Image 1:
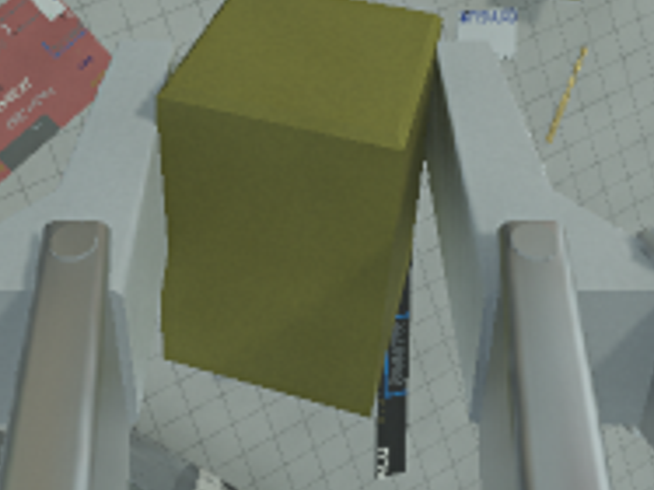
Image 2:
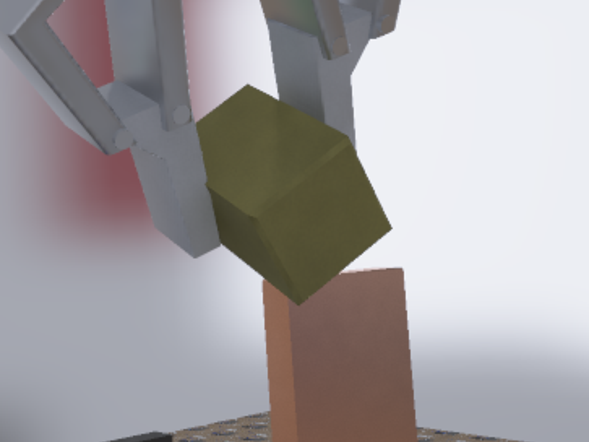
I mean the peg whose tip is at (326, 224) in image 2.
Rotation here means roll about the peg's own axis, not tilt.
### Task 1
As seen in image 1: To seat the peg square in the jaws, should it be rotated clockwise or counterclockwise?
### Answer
Counterclockwise
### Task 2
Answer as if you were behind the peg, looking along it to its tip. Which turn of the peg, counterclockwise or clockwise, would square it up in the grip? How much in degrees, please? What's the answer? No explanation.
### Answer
16.0 degrees counterclockwise
